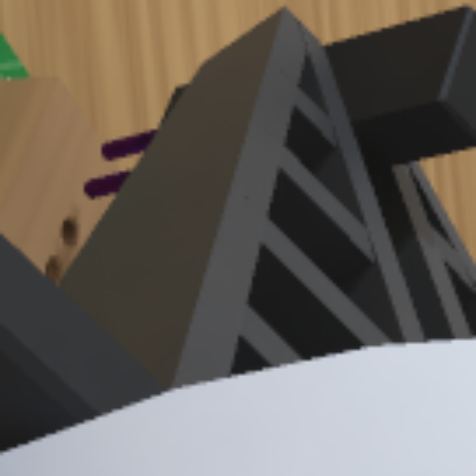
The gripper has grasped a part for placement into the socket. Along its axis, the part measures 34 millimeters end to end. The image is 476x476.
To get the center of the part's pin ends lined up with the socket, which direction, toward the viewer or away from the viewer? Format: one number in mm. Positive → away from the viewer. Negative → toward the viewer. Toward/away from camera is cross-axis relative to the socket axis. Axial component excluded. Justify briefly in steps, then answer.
Tip at [99, 170], socket at [62, 251]
Gap along the axis ≈ 2.2 mm
Pushed straight in, it lands at [74, 170]
Its miss has a component of 12.0 px away from the viewer
Scale that way ≈ 7.39 px/mm
Offset = 12.0 / 7.39 = 1.6 mm
Final answer: -1.6
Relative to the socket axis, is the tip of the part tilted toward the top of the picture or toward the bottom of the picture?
Down
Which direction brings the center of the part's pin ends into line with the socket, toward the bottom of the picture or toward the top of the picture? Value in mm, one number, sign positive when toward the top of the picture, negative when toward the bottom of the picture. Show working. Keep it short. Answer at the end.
Tip at [99, 170], socket at [62, 251]
Gap along the axis ≈ 2.2 mm
Pushed straight in, it lands at [74, 170]
Its miss has a component of 80.9 px toward the top of the picture
Scale that way ≈ 14.07 px/mm
Offset = 80.9 / 14.07 = 5.7 mm
Final answer: -5.7
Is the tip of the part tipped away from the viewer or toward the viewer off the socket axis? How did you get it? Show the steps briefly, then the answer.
If it were straight, the part would be seen about 58° from end-on
It's seen about 45° from end-on
Its rear end leans 58 - 45 = 13° toward the viewer, so its tip points away from the viewer
Final answer: Away
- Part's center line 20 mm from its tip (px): [305, 117]
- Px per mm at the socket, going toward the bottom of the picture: 14.2
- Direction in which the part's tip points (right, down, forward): [-0.67, 0.30, 0.68]
